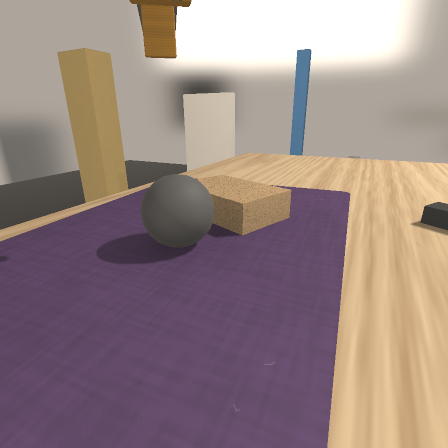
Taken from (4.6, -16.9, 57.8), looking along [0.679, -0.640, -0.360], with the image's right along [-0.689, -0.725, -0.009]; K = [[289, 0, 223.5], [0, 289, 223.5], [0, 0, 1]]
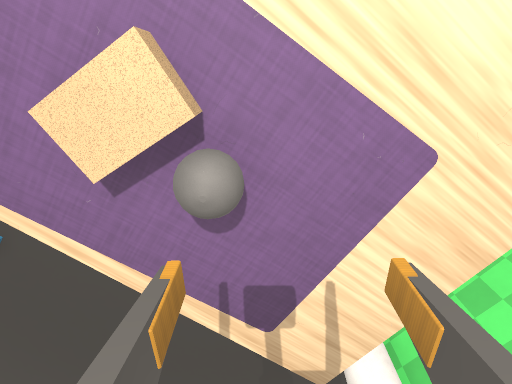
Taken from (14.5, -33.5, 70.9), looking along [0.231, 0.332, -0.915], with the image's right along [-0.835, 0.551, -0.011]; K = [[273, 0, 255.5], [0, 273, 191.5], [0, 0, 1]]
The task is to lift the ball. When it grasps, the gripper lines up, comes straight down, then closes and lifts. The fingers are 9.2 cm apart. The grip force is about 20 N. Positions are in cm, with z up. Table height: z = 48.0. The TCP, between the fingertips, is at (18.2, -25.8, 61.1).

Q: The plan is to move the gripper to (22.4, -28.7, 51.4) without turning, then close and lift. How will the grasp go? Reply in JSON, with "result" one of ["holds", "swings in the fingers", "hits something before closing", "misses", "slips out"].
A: {"result": "holds"}
